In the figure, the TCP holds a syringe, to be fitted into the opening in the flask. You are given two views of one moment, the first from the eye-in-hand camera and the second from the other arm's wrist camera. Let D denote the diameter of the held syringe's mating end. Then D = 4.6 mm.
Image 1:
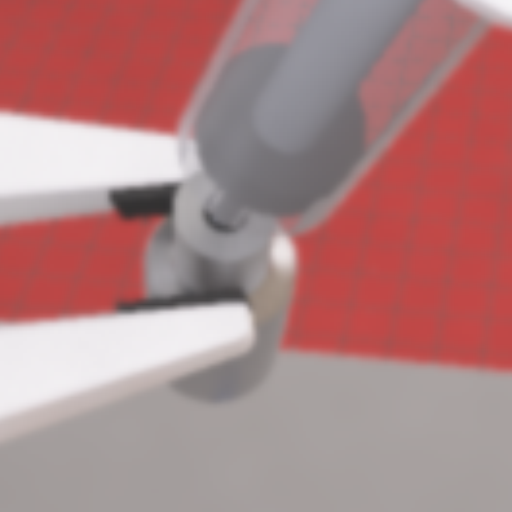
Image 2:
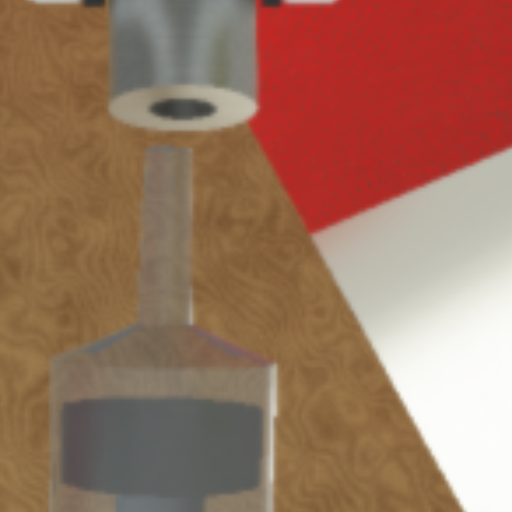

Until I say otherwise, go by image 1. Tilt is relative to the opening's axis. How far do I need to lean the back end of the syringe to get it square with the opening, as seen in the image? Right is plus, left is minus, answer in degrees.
-11°
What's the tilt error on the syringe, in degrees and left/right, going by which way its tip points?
11° left
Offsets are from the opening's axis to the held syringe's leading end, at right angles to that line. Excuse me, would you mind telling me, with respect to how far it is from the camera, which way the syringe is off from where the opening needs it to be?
Too near the camera
